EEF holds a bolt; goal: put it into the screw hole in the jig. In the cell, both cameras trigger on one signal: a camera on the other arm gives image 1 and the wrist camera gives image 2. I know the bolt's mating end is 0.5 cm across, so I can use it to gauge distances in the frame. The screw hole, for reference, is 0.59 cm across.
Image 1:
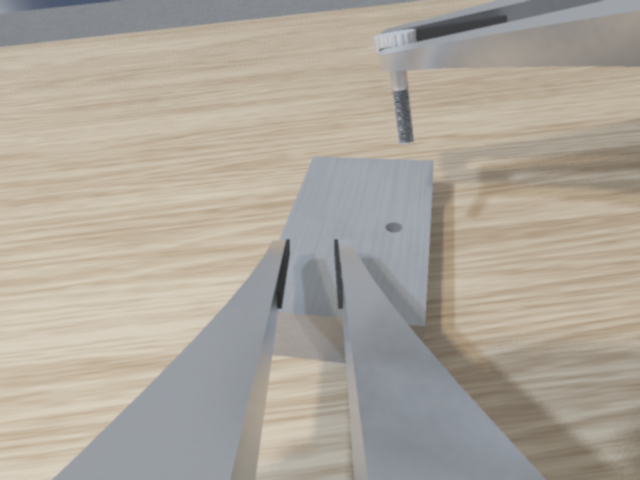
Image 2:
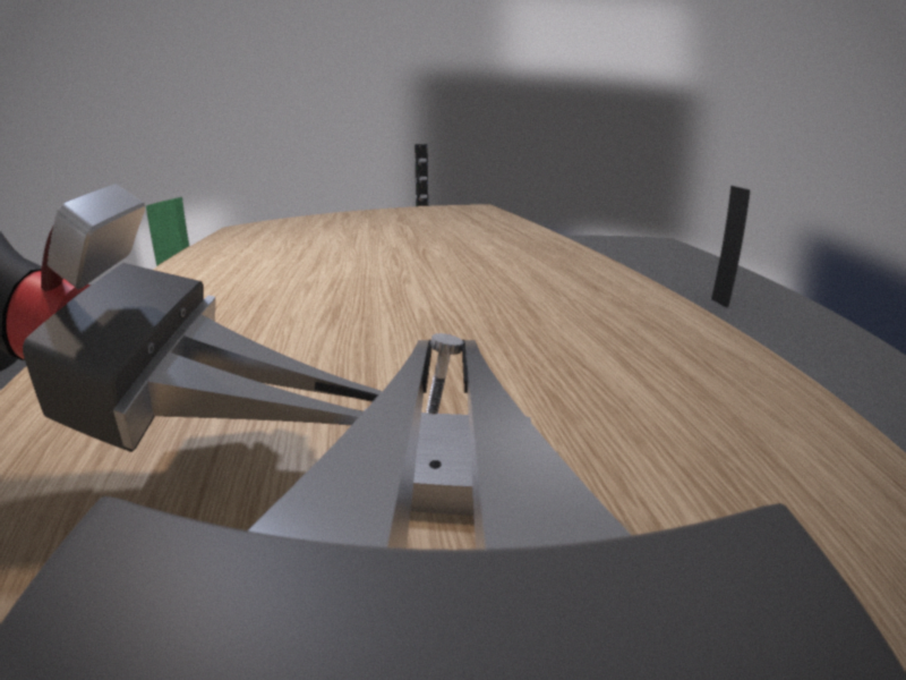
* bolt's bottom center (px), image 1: (406, 142)
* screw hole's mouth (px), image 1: (394, 227)
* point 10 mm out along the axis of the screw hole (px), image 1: (394, 203)
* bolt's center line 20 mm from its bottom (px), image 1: (398, 75)
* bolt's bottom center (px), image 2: (432, 411)
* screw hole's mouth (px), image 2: (435, 464)
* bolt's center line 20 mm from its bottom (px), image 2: (441, 366)
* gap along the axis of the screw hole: 33.2 mm
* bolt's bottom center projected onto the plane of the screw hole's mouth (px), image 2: (434, 469)
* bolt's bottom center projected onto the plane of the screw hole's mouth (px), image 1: (403, 227)

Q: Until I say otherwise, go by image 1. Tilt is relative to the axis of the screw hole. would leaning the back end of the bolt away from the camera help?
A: no

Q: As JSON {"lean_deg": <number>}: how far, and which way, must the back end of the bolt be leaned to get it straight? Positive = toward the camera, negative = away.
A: {"lean_deg": 12}

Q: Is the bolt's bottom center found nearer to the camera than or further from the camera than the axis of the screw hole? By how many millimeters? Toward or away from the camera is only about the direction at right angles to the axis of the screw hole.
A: 0.1 mm nearer
